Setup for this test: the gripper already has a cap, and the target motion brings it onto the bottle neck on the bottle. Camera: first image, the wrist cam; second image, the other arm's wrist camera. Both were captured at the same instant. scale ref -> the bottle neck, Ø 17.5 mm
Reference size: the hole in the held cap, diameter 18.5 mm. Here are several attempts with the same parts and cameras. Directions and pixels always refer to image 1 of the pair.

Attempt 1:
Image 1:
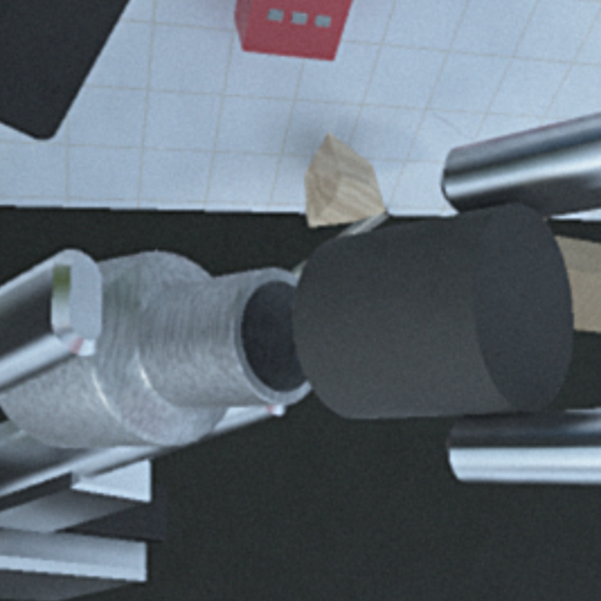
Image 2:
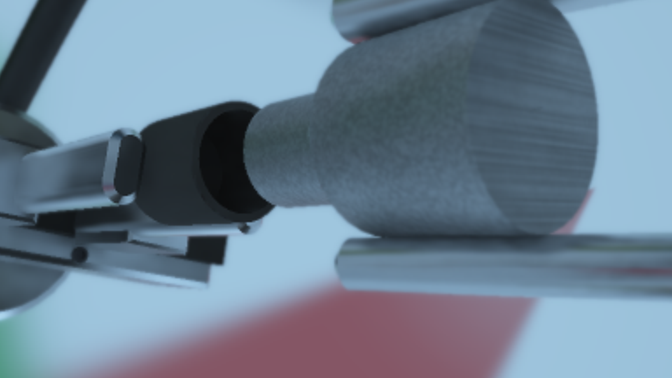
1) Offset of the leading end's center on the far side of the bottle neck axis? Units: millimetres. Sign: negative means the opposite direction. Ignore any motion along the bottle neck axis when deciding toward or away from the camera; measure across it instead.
0
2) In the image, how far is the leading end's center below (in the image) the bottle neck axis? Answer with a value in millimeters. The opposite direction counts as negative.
0
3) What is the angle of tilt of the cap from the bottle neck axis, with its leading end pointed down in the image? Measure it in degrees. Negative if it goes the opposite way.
0
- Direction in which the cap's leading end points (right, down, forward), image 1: [-0.80, 0.02, 0.60]

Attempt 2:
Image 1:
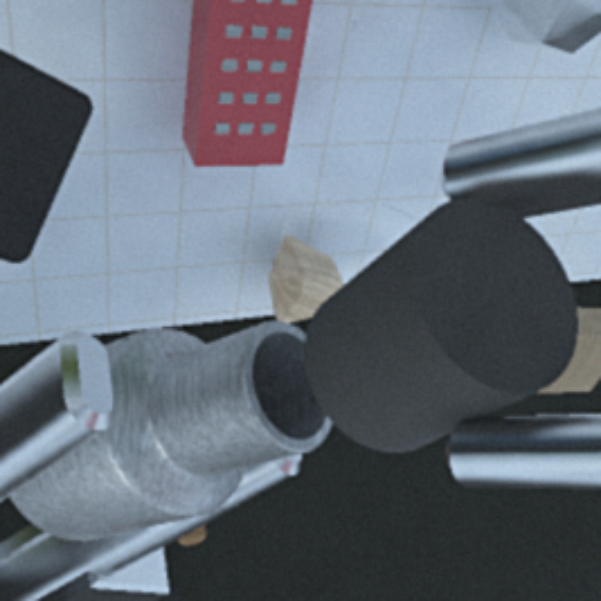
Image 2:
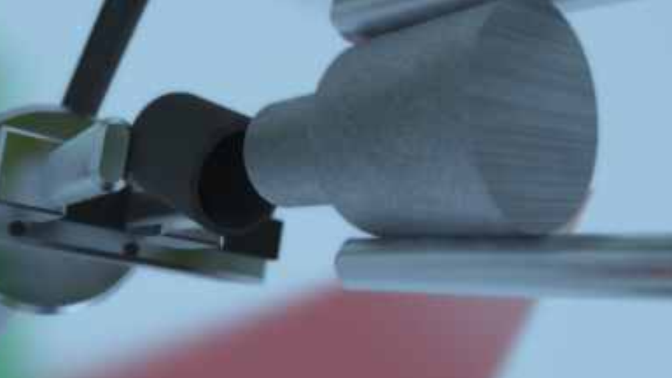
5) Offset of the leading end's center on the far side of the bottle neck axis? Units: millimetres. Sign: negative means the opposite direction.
3
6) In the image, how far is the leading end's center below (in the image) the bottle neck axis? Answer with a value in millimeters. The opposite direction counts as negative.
1
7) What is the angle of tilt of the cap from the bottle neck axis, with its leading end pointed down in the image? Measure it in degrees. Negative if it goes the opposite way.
9
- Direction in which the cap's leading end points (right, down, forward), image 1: [-0.52, 0.27, 0.81]

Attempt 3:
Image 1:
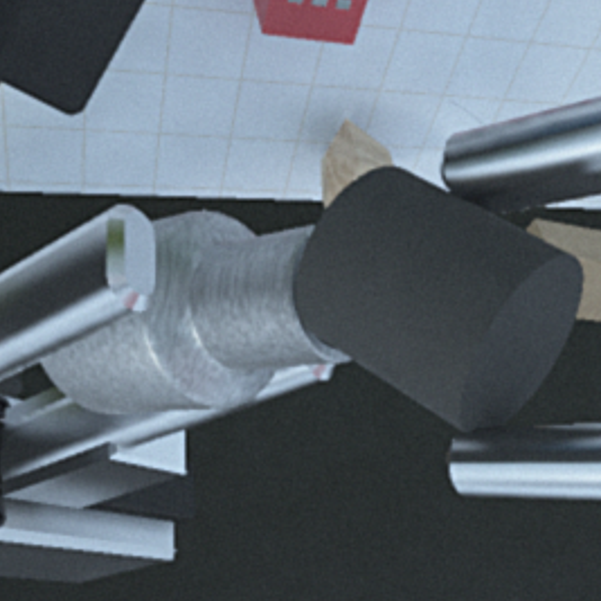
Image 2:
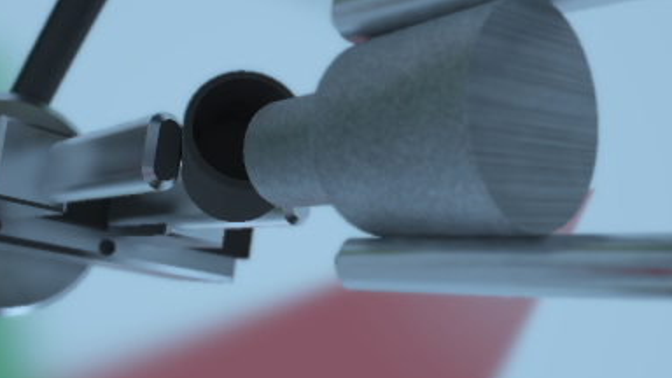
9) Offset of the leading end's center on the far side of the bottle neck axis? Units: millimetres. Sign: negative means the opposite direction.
-4
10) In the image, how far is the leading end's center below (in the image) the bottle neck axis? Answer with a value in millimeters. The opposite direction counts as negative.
-4
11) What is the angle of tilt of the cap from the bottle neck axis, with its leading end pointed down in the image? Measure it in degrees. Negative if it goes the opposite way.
-33
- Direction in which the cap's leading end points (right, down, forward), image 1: [-0.75, -0.51, 0.42]

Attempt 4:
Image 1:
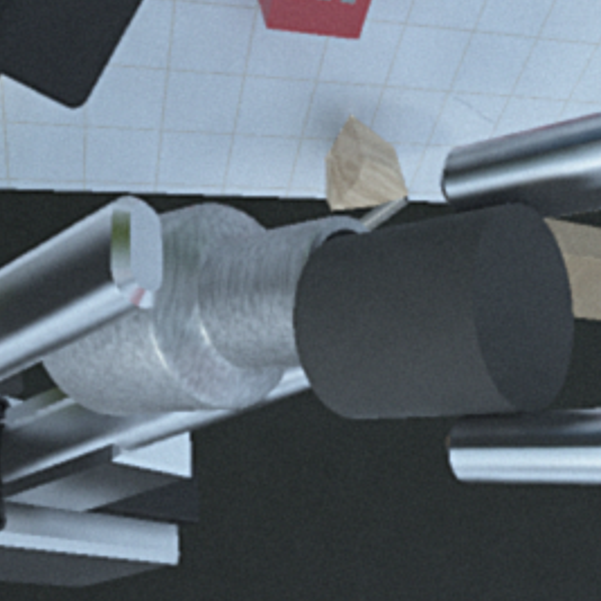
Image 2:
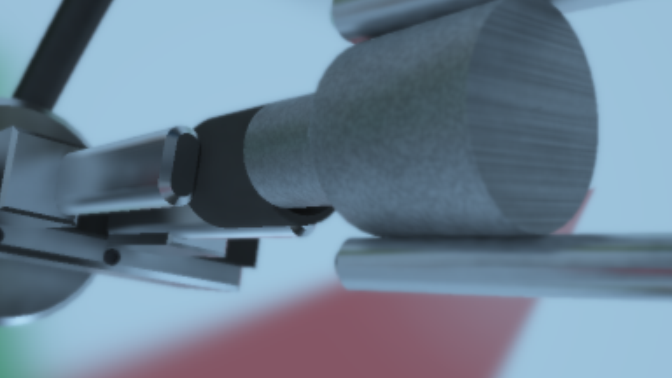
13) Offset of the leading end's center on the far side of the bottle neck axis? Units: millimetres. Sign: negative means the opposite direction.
-1
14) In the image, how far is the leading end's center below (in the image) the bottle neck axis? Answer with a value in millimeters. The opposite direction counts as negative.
5
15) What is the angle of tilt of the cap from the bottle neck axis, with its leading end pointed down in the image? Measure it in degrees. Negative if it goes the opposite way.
0
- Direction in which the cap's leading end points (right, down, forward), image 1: [-0.80, 0.02, 0.60]

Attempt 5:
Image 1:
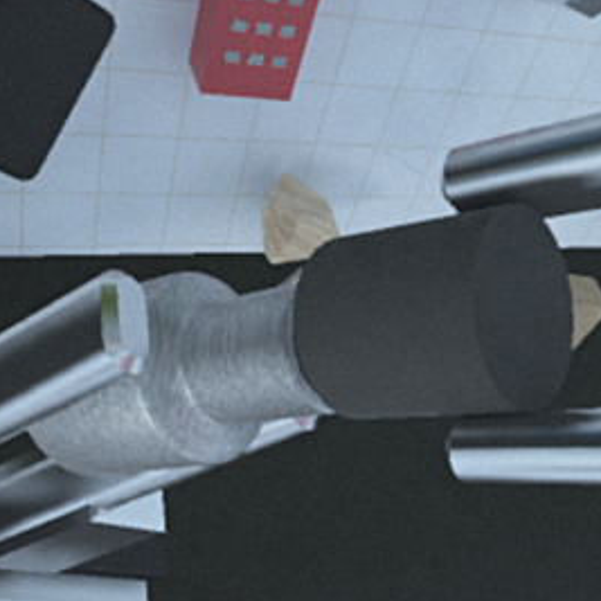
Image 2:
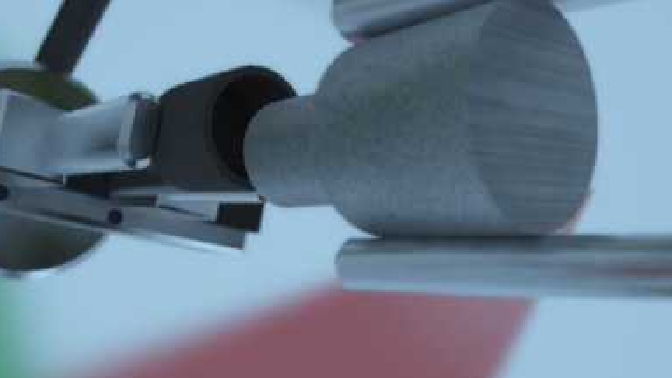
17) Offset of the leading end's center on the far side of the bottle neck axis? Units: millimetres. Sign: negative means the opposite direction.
-5
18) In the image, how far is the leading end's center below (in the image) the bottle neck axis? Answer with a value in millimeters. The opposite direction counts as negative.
-2
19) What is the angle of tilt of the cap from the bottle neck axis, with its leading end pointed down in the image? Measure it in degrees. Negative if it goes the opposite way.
-3
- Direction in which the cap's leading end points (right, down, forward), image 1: [-0.80, 0.02, 0.60]
